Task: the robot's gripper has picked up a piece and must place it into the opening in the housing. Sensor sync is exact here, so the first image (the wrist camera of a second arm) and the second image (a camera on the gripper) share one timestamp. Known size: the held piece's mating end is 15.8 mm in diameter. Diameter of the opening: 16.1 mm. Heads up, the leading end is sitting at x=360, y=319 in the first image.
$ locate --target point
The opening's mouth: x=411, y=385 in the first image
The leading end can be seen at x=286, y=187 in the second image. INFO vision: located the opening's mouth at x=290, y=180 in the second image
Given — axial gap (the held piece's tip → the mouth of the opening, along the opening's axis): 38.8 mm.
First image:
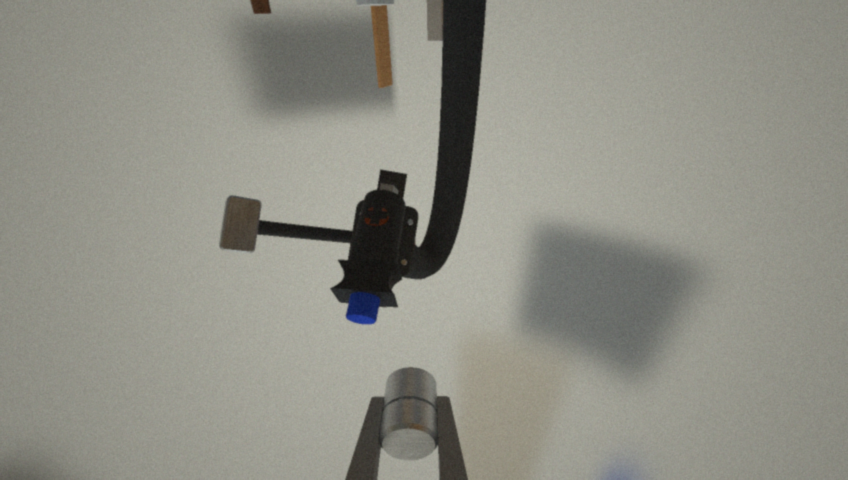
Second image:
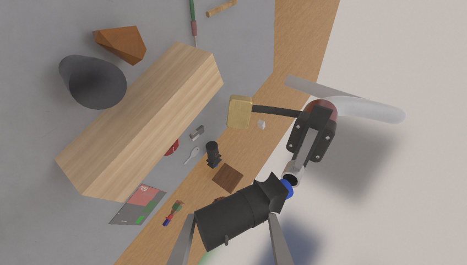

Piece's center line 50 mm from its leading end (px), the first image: x=378, y=236
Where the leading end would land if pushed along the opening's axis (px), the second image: x=298, y=161
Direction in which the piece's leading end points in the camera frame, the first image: [-0.10, 0.85, -0.52]
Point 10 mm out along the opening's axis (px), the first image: x=412, y=365

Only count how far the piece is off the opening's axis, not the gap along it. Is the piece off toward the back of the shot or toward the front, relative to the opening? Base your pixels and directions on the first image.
Toward the back

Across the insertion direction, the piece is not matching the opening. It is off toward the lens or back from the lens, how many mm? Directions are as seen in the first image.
Back from the lens, 4.5 mm.
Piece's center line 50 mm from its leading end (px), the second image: x=233, y=214
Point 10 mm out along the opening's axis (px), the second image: x=287, y=186

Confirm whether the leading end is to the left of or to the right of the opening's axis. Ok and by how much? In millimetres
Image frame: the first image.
Left, 26.7 mm

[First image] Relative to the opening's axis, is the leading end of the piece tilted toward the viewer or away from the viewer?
Away
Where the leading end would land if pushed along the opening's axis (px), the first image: x=344, y=384

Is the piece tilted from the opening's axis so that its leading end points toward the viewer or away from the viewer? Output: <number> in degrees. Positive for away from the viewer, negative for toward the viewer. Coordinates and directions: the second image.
-7
